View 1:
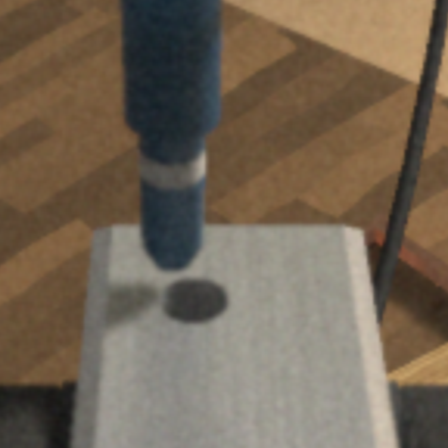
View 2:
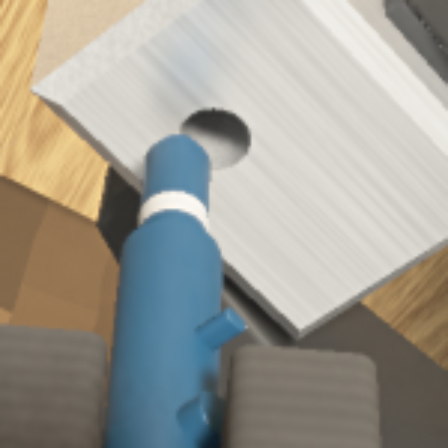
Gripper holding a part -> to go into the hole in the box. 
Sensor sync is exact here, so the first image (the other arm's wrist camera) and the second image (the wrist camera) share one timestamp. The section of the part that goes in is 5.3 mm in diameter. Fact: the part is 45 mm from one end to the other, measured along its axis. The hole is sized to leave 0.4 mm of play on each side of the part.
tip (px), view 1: (172, 260)
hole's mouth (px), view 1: (193, 300)
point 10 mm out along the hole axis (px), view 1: (193, 206)
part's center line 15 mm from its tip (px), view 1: (171, 113)
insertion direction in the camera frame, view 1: [0.00, 0.80, 0.59]
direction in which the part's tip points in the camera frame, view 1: [-0.01, 0.80, 0.60]
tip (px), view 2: (178, 150)
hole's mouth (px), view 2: (214, 139)
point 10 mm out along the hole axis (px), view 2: (210, 210)
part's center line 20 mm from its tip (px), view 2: (168, 305)
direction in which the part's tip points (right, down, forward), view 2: [0.02, -0.61, 0.79]
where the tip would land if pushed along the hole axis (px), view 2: (179, 133)
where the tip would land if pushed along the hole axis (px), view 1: (172, 283)
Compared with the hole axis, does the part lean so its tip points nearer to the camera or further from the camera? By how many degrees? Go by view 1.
0°
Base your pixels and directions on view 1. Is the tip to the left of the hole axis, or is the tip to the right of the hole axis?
left
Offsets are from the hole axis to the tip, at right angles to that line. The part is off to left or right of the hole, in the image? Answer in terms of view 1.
Left
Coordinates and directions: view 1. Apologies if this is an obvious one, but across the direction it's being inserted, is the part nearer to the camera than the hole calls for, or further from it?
further
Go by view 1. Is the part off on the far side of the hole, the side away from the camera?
Yes
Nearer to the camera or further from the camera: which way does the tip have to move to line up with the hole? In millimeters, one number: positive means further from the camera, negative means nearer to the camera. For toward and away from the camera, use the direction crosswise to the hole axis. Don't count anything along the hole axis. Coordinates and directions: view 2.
+0.3
